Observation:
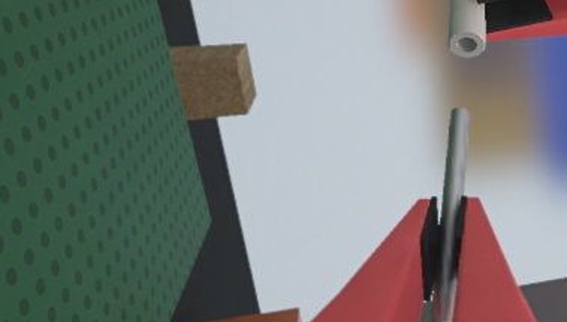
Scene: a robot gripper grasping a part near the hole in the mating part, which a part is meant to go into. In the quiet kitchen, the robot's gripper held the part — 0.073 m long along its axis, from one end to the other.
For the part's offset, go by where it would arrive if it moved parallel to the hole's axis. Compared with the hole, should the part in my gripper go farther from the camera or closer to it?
It should go closer to the camera.
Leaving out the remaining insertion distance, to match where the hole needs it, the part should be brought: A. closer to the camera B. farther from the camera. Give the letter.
A
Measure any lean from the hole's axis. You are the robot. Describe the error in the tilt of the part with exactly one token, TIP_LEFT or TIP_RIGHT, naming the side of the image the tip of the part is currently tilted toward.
TIP_RIGHT
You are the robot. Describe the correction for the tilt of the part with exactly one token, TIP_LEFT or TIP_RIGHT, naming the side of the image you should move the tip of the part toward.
TIP_LEFT
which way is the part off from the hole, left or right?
left
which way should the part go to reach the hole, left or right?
right
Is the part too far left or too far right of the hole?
left
